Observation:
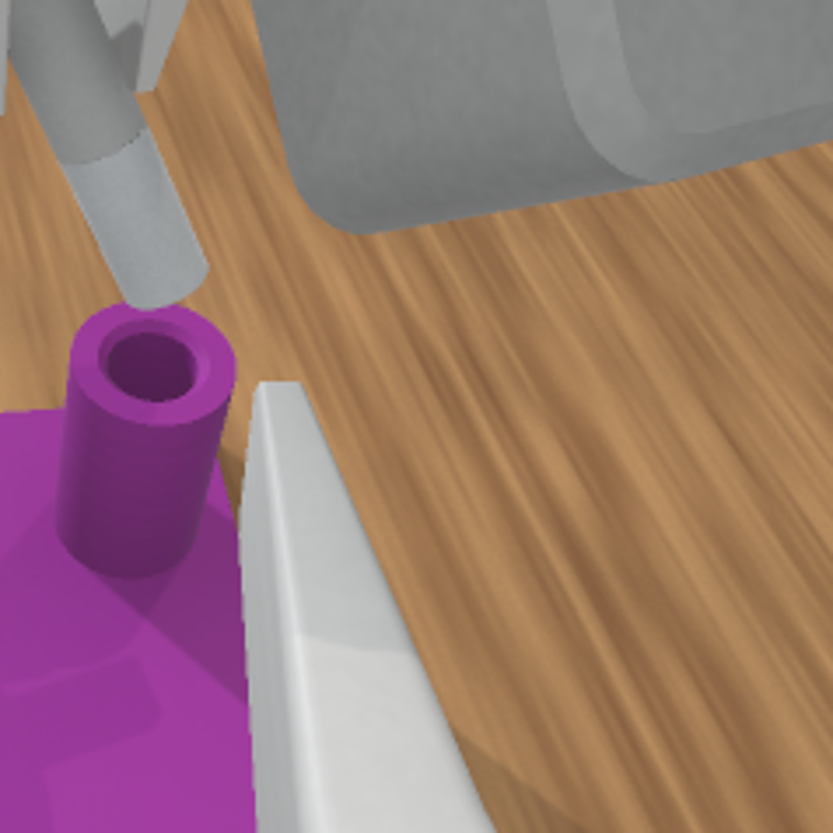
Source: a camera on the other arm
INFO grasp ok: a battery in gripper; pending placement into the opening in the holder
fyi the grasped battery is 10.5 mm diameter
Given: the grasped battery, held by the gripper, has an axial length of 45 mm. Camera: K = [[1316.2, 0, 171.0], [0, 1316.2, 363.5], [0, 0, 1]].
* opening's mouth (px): [154, 360]
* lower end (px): [167, 284]
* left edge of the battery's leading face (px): [127, 294]
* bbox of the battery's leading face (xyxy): [127, 258, 207, 311]
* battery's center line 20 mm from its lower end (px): [100, 137]
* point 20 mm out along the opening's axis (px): [174, 243]
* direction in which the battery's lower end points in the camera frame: [0.36, 0.76, 0.54]
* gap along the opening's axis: 14.0 mm
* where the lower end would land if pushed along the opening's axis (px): [153, 363]
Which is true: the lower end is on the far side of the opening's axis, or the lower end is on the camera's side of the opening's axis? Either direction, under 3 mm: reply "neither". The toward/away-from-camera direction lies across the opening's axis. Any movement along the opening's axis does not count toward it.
neither
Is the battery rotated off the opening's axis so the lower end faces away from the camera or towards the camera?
towards
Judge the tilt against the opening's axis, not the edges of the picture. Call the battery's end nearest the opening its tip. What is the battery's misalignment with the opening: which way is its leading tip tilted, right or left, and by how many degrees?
Right, 29.6 degrees
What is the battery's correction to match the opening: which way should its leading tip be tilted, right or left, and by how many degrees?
Left, 29.6 degrees
